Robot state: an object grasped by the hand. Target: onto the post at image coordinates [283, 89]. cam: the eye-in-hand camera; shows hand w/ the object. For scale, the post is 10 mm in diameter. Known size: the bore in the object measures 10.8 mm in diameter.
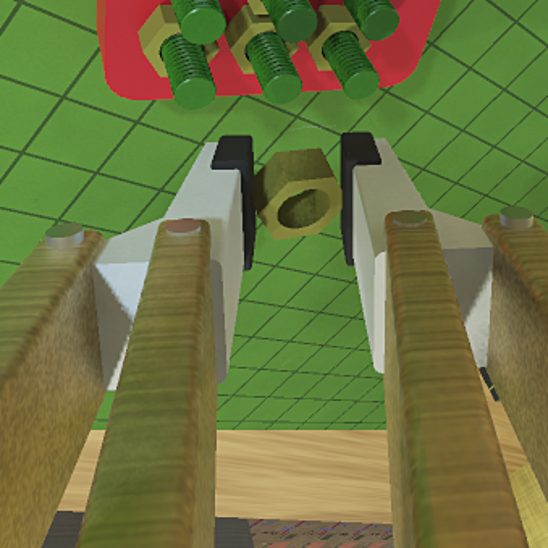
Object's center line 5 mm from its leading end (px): (298, 196)

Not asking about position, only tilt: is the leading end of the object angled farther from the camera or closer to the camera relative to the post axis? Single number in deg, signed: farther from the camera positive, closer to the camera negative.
2
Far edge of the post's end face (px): (289, 102)
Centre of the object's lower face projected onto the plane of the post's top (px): (251, 78)
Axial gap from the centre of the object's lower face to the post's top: 32.2 mm

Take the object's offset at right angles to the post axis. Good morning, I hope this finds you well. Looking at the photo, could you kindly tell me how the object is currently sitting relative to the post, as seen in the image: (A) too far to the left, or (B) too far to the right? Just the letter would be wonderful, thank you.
A

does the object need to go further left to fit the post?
no

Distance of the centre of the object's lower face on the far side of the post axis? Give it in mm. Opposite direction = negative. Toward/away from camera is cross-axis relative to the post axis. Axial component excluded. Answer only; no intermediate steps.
-7.4

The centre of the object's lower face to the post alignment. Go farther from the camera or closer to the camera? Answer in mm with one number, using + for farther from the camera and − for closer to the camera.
7.4
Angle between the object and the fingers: 30 deg
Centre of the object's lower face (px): (291, 178)
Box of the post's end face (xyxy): [264, 74, 302, 104]
